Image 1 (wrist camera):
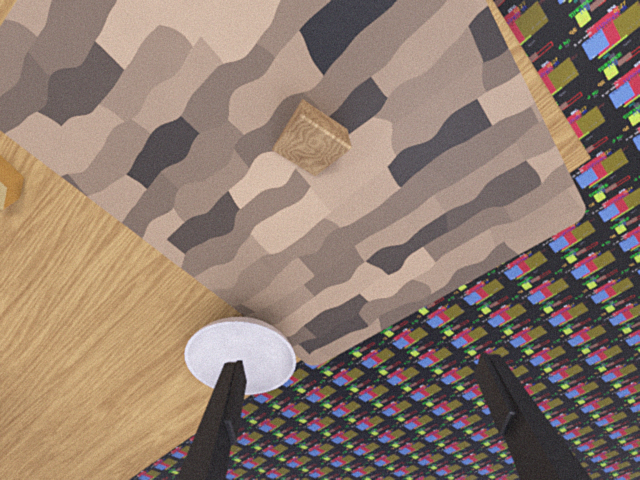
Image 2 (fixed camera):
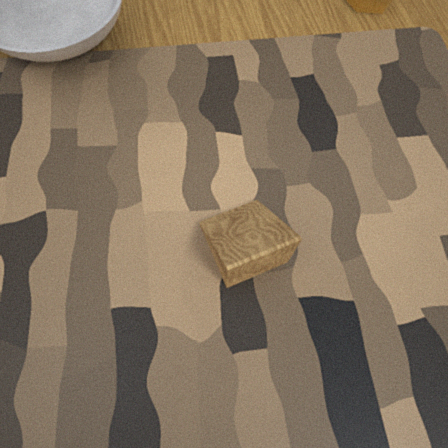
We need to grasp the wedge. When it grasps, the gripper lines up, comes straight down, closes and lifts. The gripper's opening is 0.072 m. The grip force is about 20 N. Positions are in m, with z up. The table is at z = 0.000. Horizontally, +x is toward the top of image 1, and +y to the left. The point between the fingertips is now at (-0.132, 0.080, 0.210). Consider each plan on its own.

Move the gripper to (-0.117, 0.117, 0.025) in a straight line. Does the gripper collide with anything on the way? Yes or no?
Yes

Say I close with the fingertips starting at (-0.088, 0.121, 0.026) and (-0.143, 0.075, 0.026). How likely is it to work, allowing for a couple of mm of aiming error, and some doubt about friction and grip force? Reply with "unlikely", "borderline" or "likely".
borderline

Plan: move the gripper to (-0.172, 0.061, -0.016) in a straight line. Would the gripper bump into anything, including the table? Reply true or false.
true
